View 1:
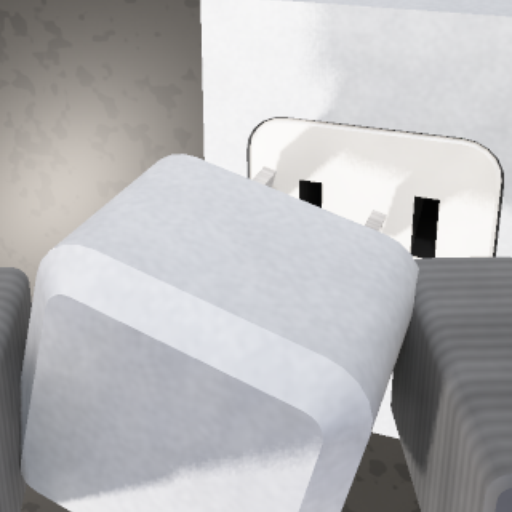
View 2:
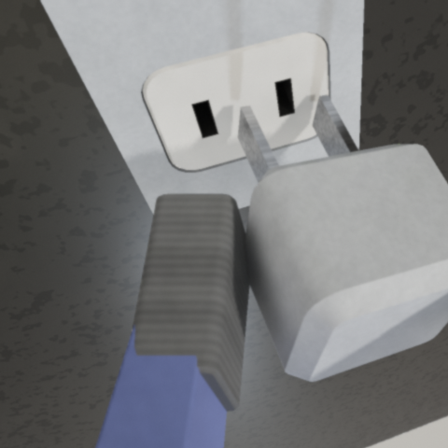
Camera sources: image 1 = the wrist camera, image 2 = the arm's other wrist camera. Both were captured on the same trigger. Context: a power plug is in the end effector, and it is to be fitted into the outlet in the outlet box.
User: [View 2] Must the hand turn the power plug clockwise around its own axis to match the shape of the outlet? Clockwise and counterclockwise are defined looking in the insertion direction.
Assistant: No

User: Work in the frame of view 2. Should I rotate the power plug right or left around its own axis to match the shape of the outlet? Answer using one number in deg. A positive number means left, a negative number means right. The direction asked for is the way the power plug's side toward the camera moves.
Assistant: 13.2

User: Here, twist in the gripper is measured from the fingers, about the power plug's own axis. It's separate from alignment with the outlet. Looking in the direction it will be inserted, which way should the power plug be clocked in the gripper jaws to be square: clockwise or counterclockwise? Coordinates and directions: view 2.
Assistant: Counterclockwise

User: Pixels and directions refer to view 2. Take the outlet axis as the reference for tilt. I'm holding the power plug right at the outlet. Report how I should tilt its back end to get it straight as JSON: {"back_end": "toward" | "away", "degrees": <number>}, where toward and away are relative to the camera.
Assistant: {"back_end": "toward", "degrees": 2.6}

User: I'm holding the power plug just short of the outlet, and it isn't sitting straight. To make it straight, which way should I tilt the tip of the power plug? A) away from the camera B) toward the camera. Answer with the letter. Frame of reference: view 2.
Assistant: A

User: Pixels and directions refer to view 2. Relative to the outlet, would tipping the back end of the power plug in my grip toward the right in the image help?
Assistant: No

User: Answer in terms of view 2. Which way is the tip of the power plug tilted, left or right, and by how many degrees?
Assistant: Left, 3.2 degrees

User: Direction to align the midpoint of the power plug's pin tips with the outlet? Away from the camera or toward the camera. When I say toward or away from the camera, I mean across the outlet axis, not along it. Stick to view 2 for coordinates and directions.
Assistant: Toward

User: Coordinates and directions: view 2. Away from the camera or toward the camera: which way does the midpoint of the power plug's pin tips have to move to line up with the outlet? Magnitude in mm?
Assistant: Toward, 2 mm

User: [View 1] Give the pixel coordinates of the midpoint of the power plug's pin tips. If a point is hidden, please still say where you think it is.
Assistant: (317, 212)

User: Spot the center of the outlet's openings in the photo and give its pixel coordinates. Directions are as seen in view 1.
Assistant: (366, 219)

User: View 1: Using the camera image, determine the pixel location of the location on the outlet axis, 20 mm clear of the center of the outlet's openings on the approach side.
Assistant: (327, 325)

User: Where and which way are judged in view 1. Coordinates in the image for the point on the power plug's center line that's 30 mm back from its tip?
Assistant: (209, 374)

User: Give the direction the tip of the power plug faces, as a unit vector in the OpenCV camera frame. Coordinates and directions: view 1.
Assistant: [0.40, -0.29, 0.87]

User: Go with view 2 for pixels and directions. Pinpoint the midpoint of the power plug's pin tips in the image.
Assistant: (281, 114)

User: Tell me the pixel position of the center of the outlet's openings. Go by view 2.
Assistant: (245, 108)

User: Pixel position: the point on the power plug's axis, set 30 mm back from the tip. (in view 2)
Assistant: (362, 273)

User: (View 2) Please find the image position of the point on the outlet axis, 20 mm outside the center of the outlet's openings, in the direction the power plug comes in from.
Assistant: (285, 210)

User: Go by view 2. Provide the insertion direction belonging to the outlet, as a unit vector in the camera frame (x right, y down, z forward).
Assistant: [-0.35, -0.83, 0.43]

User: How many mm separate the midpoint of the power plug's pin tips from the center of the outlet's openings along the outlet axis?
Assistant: 2 mm

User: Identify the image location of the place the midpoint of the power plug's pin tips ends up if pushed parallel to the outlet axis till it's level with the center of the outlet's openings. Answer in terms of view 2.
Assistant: (278, 105)

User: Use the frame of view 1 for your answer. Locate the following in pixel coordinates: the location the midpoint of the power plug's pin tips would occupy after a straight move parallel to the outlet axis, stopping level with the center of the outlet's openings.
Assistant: (321, 204)
